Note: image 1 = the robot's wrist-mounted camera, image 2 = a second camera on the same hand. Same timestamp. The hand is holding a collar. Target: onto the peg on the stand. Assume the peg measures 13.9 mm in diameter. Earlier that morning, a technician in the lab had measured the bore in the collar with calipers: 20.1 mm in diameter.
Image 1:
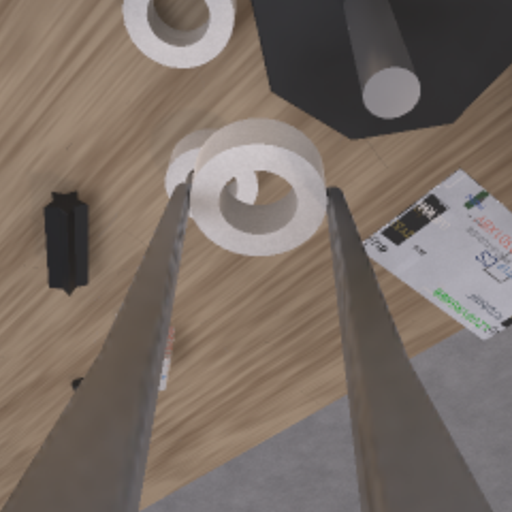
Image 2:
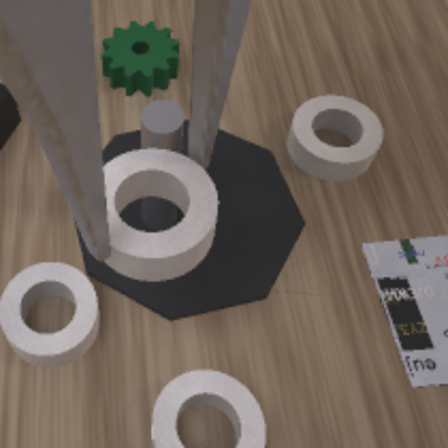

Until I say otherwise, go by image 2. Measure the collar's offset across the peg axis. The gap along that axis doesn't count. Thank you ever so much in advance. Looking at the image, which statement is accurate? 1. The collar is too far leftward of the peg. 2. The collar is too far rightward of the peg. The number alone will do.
1
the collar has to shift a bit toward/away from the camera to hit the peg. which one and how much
away, 40.7 mm
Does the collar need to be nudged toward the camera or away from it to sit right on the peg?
Away from it
